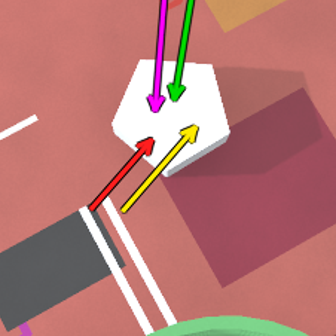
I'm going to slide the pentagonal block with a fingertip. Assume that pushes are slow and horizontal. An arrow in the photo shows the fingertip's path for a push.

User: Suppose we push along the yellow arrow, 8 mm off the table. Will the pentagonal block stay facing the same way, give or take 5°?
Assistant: No.
